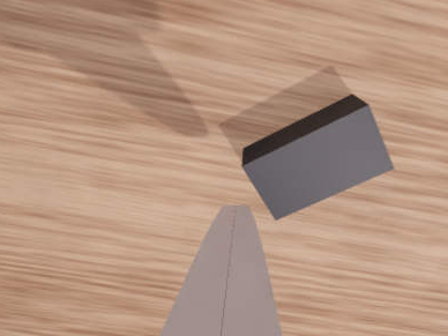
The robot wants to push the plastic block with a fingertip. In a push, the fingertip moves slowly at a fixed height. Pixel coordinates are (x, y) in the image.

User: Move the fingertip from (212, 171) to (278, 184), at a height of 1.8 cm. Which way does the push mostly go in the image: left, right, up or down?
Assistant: right

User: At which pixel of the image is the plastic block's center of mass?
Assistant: (313, 157)

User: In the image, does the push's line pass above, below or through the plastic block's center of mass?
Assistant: Below it

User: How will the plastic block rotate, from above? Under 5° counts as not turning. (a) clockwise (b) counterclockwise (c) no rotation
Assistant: b
